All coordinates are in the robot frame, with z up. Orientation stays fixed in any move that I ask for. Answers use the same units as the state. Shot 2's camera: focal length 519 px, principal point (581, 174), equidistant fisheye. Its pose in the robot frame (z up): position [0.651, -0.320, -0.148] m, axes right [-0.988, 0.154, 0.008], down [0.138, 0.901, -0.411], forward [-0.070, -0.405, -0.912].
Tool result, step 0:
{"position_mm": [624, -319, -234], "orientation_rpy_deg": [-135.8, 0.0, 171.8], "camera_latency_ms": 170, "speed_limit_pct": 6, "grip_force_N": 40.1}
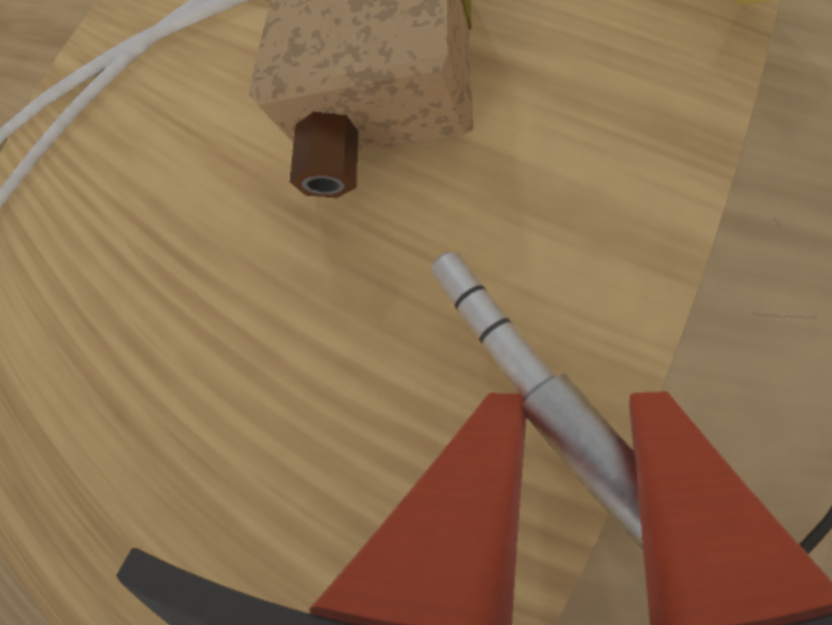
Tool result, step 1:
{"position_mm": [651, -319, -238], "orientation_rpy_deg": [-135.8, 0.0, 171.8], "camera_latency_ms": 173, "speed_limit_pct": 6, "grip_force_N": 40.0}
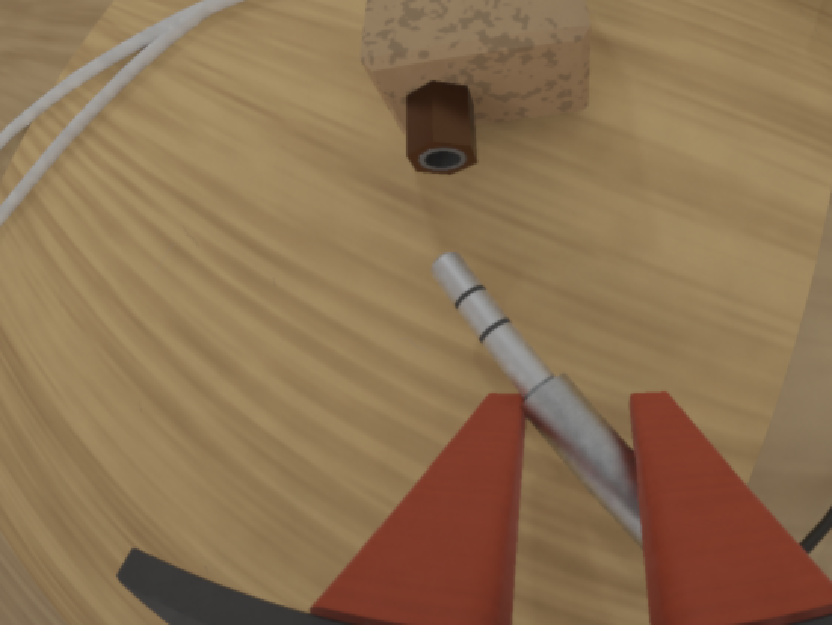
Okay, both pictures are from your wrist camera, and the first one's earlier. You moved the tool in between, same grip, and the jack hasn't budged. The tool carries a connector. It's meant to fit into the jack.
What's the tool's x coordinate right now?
651
